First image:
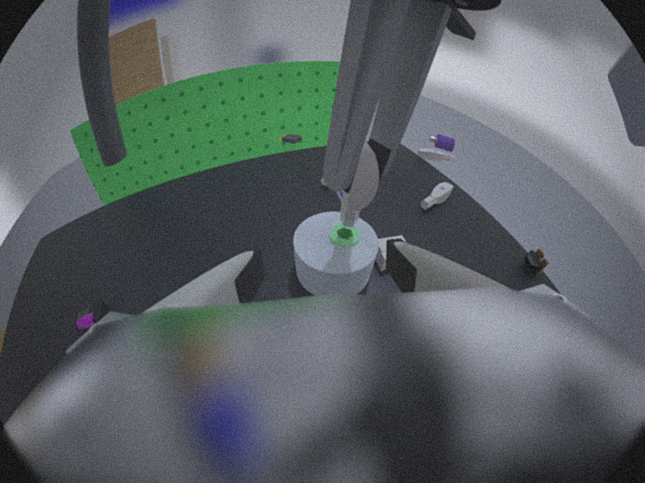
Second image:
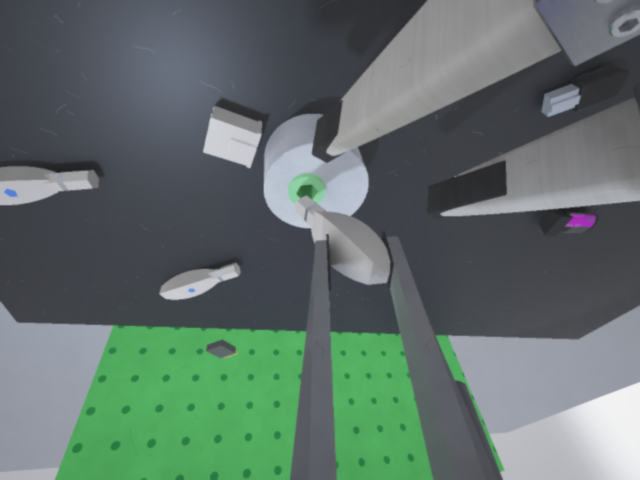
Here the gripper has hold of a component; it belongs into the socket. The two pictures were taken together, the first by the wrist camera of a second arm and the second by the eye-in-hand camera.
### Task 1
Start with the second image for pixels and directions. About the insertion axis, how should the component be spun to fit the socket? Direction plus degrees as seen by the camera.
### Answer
CW 12°
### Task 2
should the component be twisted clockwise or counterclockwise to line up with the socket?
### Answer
clockwise
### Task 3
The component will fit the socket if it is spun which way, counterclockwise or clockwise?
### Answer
clockwise
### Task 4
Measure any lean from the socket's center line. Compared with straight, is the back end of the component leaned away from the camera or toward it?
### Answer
Toward the camera
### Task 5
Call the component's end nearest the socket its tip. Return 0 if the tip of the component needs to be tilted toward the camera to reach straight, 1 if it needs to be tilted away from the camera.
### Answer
0
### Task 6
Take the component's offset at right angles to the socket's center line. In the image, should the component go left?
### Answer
No
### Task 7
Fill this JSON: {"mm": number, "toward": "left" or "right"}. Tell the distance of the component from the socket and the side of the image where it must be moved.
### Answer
{"mm": 2, "toward": "right"}
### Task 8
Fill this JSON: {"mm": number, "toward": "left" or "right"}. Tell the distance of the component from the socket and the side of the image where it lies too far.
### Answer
{"mm": 2, "toward": "left"}
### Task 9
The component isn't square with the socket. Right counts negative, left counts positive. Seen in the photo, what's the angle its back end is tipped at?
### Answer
-19°
